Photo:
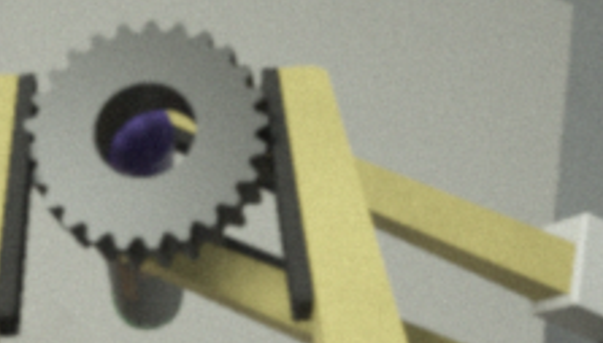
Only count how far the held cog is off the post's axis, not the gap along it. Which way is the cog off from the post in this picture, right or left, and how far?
Right, 2.7 mm

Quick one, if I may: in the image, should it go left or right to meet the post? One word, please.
left

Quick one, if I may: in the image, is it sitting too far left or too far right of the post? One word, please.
right

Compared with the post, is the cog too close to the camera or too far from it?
Too close

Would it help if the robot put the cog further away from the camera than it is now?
Yes

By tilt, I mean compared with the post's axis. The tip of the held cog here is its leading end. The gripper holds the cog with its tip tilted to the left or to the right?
The tip is tilted to the right.

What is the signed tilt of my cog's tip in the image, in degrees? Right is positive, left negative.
9.4°
